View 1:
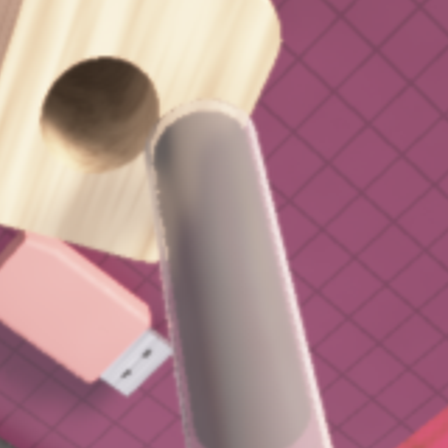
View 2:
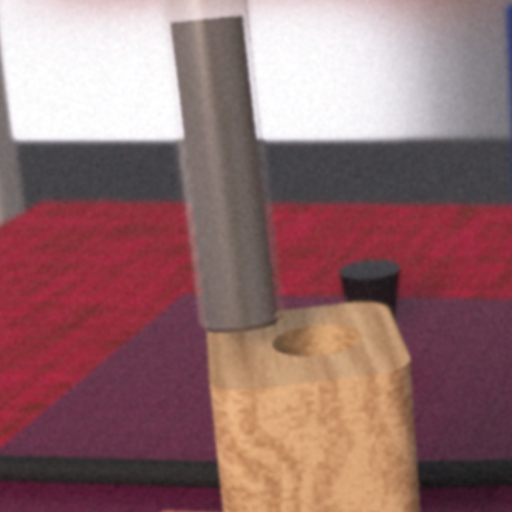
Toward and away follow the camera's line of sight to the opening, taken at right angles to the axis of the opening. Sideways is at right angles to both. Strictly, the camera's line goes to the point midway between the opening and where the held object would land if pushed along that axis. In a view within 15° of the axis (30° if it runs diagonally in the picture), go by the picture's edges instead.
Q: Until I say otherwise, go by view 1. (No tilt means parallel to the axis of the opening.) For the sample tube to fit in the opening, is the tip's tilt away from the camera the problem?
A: No
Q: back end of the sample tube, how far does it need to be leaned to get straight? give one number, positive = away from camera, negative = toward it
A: -7°
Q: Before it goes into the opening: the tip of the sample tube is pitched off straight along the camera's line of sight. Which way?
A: Toward the lens
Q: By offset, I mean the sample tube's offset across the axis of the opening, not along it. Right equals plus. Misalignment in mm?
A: 11.3 mm
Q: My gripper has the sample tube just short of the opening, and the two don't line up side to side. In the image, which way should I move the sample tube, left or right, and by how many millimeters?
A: Left, 11.3 mm
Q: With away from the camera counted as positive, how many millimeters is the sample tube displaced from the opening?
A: 6.5 mm
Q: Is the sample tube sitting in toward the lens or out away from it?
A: out
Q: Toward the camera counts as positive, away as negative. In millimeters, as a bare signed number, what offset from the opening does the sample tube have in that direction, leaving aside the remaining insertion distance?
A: -6.5
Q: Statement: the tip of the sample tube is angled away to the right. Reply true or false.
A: true
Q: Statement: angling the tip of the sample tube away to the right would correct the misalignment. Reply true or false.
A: false
